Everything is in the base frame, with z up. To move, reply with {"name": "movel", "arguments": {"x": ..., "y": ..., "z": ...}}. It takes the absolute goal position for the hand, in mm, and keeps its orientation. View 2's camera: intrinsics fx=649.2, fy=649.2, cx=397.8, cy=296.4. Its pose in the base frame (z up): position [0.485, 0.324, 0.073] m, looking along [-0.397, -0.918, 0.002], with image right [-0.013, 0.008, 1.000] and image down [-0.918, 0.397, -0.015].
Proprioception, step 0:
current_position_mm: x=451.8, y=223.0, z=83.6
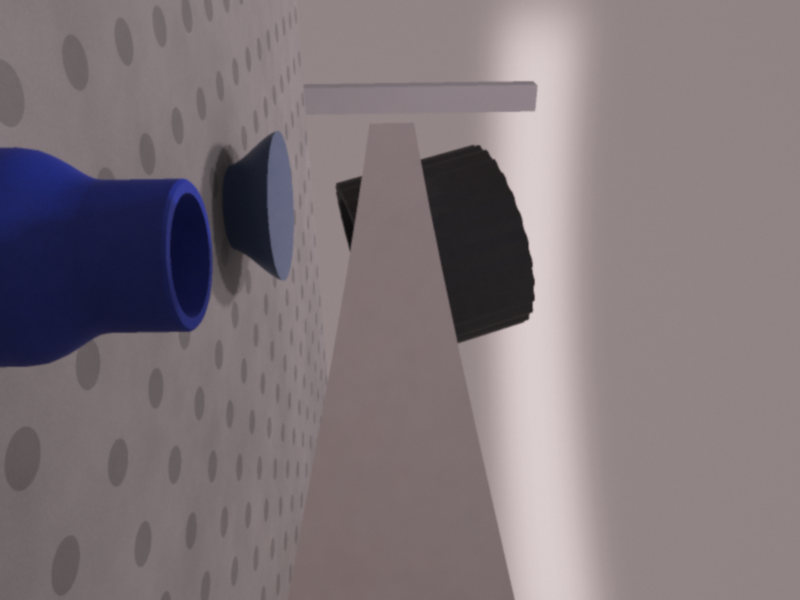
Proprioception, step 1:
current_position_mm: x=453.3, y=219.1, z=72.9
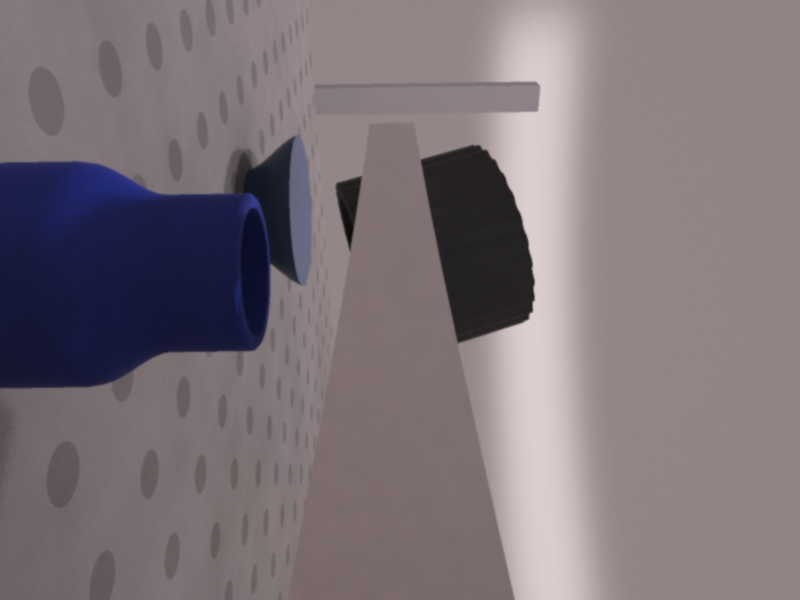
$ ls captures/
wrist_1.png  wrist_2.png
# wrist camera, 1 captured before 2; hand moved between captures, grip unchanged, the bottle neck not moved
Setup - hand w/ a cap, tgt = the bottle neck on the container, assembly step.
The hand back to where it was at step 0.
{"name": "movel", "arguments": {"x": 451.8, "y": 223.0, "z": 83.6}}
